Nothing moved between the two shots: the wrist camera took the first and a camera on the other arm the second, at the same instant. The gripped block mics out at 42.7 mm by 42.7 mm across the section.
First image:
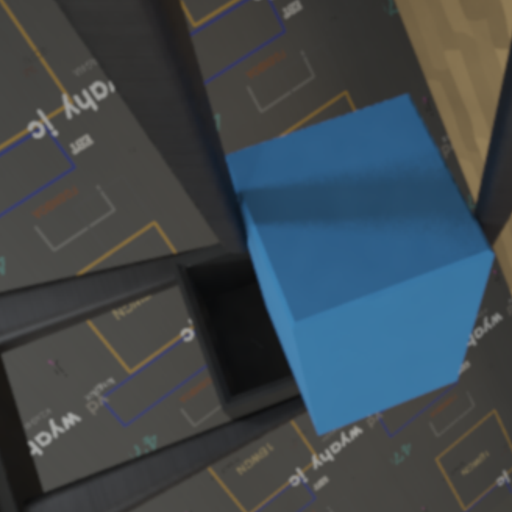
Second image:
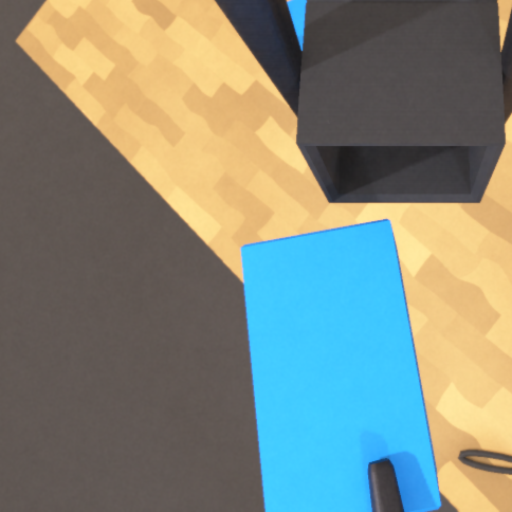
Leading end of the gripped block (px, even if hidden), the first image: (360, 344)
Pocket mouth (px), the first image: (274, 306)
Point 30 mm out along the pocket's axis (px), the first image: (266, 277)
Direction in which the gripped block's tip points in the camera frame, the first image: [0.00, 0.35, 0.94]
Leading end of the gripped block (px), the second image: (328, 245)
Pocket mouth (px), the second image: (403, 177)
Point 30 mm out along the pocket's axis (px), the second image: (402, 279)
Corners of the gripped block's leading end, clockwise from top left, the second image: (244, 244), (386, 218), (394, 246), (282, 267)
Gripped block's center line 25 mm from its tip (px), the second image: (339, 323)
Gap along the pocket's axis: 16.3 mm
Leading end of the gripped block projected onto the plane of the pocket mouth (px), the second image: (330, 197)
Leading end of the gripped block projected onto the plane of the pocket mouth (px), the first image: (358, 355)
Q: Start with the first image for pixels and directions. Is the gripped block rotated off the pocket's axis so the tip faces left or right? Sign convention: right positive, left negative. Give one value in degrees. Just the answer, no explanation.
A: 3
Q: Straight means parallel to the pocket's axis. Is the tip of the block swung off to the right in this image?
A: Yes.
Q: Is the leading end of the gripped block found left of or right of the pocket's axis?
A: Right
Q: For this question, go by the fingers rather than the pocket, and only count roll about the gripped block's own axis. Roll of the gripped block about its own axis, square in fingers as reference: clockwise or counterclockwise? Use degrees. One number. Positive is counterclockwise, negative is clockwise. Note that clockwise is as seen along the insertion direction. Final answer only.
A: 22
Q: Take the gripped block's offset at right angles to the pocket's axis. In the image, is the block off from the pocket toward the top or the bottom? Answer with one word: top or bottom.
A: bottom
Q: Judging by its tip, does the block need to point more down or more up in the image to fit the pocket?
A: up
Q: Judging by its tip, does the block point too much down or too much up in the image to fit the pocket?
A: down
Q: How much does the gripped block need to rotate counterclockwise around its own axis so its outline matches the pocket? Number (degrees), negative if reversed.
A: -1
